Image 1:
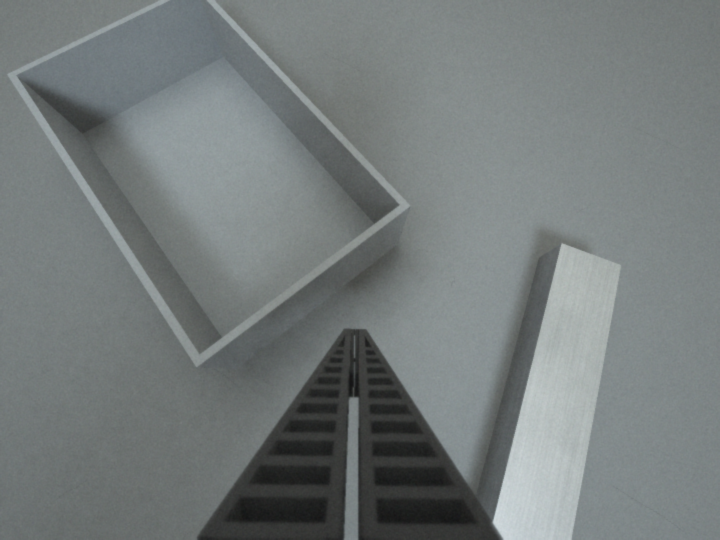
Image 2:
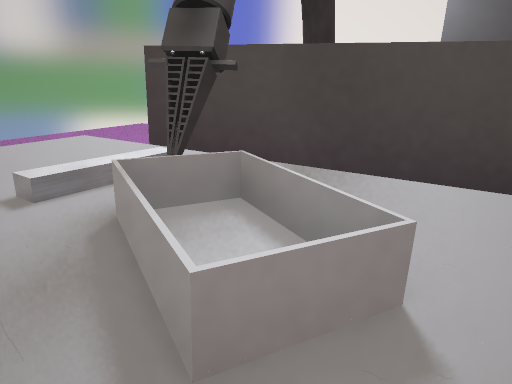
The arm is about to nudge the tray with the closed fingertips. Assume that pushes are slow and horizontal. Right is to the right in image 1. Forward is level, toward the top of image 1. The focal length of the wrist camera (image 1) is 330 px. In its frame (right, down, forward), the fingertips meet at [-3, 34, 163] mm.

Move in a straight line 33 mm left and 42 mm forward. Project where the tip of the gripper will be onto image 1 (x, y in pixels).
[292, 257]

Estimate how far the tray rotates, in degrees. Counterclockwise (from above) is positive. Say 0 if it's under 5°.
0
